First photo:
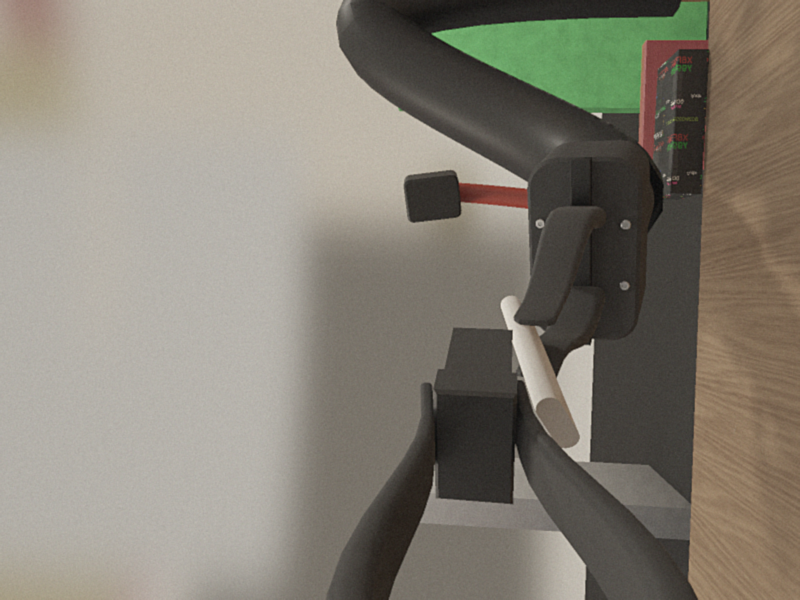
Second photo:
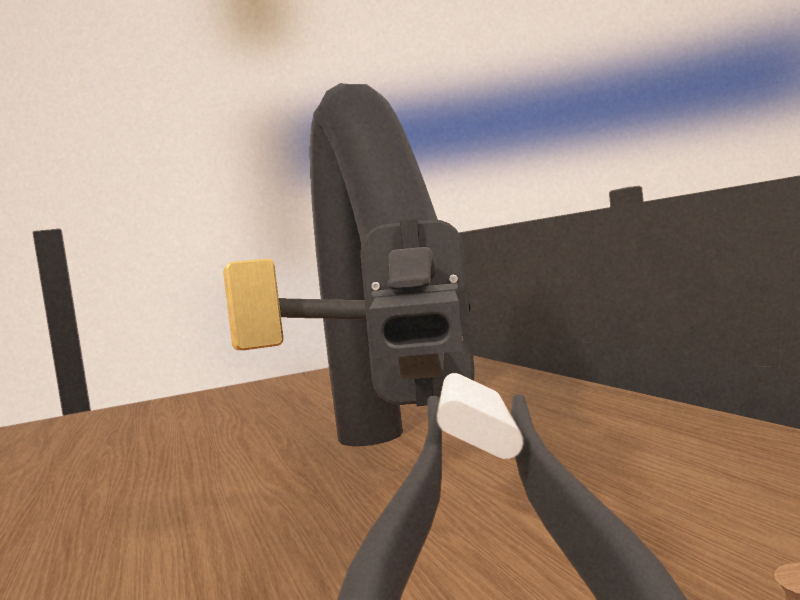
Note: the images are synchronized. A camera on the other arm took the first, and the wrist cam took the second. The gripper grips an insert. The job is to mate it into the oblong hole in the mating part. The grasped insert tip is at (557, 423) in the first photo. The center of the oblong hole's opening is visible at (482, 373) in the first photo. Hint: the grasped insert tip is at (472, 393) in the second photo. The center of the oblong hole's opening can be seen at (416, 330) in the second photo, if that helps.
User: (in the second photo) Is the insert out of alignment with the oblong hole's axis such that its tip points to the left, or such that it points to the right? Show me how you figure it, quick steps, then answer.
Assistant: Tip at (472, 393)
50 mm back along its center line: (476, 412)
If it were straight, that would be at (484, 440)
The difference has a component of 8.6 px to the left
At about 3.4 px/mm, that's 8.6 / 3.4 = 2.5 mm
Its back end leans asin(2.5 / 50) = 3° that way, so its tip points to the right
Final answer: Right
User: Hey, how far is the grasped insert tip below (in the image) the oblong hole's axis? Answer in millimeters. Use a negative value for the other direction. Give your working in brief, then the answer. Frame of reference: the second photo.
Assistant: Tip at (472, 393), oblong hole at (416, 330)
Gap along the axis ≈ 1.7 mm
Pushed straight in, it lands at (471, 391)
Its miss has a component of 61.3 px toward the bottom of the picture
Scale that way ≈ 2.64 px/mm
Offset = 61.3 / 2.64 = 23.2 mm
Final answer: 23.2
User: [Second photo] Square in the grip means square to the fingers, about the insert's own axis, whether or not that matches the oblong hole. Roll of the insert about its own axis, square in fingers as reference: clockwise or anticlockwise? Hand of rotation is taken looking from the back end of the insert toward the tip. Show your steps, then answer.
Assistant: Across its tip, its midline runs from (444, 380) to (499, 406)
Square in the fingers, that would run from (441, 393) to (502, 392)
So it's rolled about 26° clockwise
Final answer: Clockwise
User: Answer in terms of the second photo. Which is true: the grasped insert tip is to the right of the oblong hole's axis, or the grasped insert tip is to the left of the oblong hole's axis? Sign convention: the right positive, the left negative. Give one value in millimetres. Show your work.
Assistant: Tip at (472, 393), oblong hole at (416, 330)
Gap along the axis ≈ 1.7 mm
Pushed straight in, it lands at (471, 391)
Its miss has a component of 56.1 px to the right
Scale that way ≈ 2.71 px/mm
Offset = 56.1 / 2.71 = 20.7 mm
Final answer: 20.7
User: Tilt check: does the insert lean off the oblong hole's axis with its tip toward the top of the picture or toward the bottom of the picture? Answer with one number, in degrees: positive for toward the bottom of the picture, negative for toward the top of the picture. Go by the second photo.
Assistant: 10
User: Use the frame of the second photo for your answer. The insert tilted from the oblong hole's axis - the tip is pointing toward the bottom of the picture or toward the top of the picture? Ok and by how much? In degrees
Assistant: 10° down
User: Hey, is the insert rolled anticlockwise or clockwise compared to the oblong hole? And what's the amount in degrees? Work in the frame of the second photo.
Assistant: 30° clockwise
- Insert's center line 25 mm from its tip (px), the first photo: (542, 383)
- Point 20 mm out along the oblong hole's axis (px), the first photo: (485, 346)
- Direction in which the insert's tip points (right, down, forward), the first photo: [0.01, 0.42, -0.91]
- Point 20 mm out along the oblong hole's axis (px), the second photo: (415, 341)
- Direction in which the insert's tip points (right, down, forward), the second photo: [0.08, 0.02, 1.00]
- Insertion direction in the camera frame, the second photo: [0.03, -0.14, 0.99]
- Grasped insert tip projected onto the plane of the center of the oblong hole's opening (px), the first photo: (558, 426)
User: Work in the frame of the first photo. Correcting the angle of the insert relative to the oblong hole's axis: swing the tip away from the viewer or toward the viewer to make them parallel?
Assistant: Toward
